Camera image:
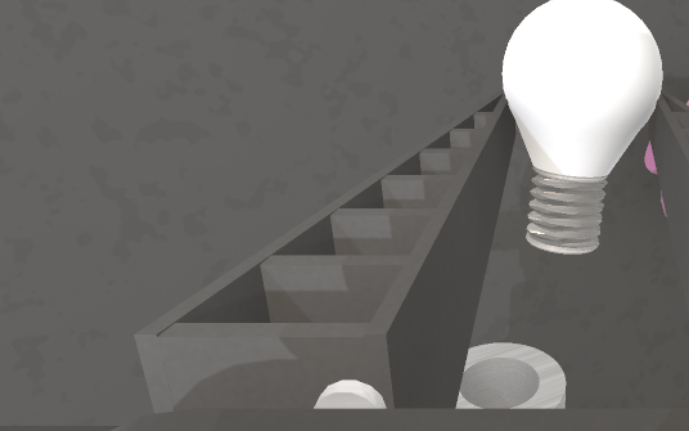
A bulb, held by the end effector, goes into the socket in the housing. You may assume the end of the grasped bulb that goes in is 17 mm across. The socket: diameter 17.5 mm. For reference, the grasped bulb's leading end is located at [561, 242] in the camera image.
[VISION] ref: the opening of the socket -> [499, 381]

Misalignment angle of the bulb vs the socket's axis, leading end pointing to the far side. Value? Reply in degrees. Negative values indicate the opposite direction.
-8

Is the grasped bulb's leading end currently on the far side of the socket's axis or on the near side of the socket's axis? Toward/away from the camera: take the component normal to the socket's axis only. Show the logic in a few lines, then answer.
Leading end at [561, 242], socket at [499, 381]
Gap along the axis ≈ 28.6 mm
Pushed straight in, it lands at [557, 354]
Its miss has a component of 27.6 px to the far side
Scale that way ≈ 2.77 px/mm
Offset = 27.6 / 2.77 = 10.0 mm
Final answer: Far side
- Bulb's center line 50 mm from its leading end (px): [589, 18]
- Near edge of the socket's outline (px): [496, 409]
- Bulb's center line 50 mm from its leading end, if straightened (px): [570, 17]
